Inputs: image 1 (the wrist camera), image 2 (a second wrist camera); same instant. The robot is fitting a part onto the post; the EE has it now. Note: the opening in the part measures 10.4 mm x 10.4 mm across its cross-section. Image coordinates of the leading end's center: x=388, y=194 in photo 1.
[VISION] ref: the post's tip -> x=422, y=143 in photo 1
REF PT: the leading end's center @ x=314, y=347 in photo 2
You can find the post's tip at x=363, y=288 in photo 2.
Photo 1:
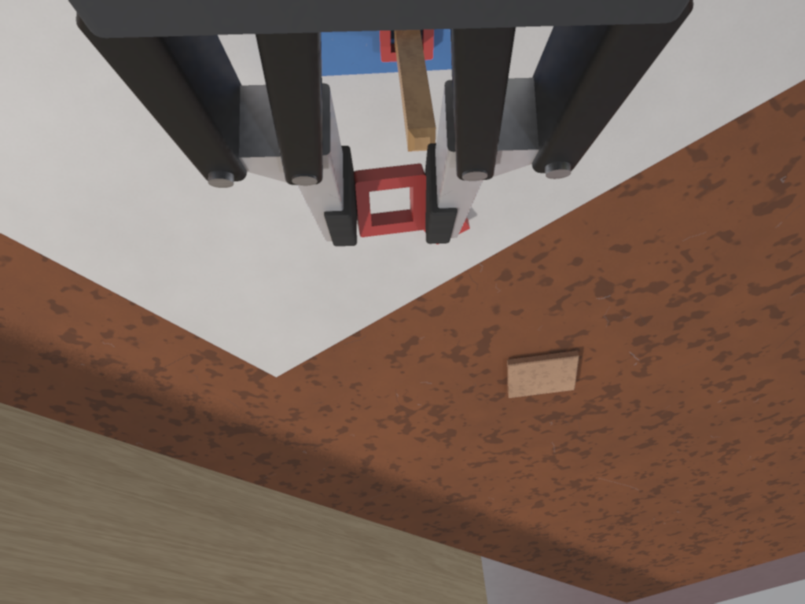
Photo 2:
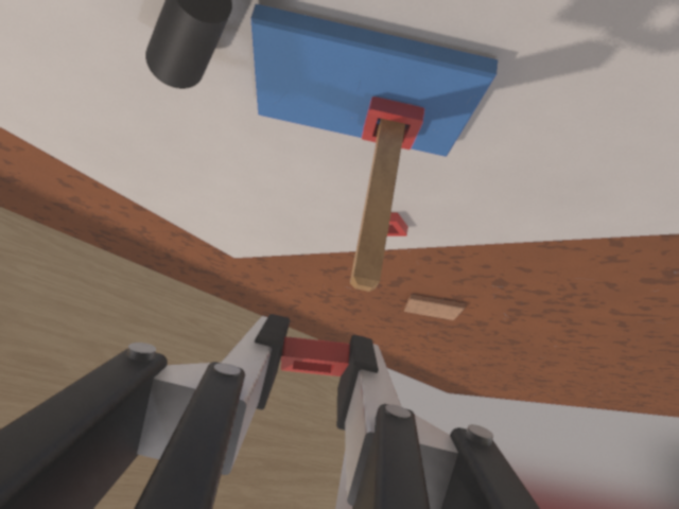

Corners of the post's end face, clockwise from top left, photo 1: x=414, y=138, x=430, y=137, x=429, y=149, x=414, y=150
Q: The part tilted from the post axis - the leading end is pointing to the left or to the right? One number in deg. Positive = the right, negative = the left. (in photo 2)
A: -6
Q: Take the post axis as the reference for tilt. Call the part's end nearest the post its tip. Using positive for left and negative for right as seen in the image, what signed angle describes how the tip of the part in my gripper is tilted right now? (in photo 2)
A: 6°
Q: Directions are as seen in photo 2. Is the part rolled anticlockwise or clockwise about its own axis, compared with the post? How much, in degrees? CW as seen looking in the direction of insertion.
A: 0°
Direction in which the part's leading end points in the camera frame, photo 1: [-0.16, -0.71, 0.69]
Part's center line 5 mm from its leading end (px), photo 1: x=391, y=206
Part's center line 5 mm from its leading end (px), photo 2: x=313, y=366
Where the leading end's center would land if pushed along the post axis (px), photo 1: x=384, y=145
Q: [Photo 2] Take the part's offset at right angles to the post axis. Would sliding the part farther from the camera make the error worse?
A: No
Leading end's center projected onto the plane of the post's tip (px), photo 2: x=328, y=280
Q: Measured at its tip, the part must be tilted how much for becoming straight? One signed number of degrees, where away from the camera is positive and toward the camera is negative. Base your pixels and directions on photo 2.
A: -5°
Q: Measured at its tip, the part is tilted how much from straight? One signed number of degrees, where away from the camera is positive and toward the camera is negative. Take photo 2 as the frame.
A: +5°
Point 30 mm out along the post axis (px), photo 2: x=344, y=397
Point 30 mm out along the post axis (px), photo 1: x=433, y=224
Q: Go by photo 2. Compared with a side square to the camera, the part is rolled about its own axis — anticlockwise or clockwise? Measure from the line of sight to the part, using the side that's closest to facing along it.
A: Clockwise
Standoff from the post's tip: 18.9 mm
